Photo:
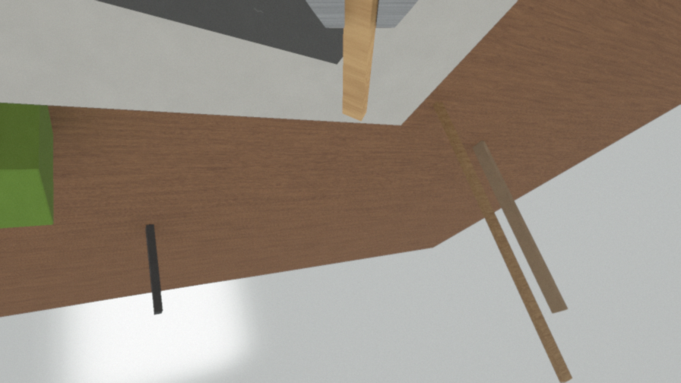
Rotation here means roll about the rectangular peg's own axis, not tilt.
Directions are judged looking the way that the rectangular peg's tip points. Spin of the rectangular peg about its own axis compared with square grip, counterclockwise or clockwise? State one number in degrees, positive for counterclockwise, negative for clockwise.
-26
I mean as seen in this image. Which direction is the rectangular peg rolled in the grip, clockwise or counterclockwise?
clockwise
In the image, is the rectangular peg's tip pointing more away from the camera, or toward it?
away
